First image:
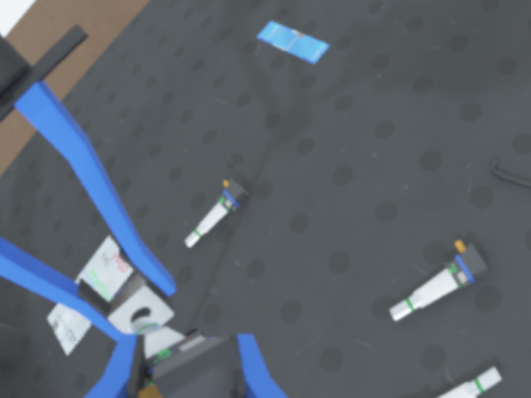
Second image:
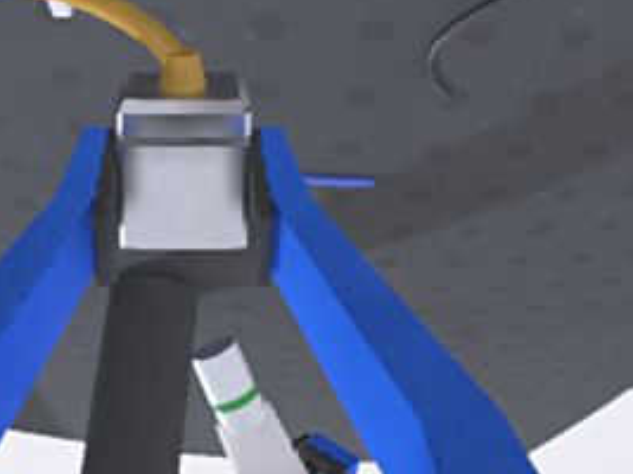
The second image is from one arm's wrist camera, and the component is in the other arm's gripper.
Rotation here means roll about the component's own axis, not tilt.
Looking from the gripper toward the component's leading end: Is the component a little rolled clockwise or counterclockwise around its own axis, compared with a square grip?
Counterclockwise
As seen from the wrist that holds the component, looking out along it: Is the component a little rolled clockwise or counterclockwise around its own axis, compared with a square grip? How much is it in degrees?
26 degrees counterclockwise
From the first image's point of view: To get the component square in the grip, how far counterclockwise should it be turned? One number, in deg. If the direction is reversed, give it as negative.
-26
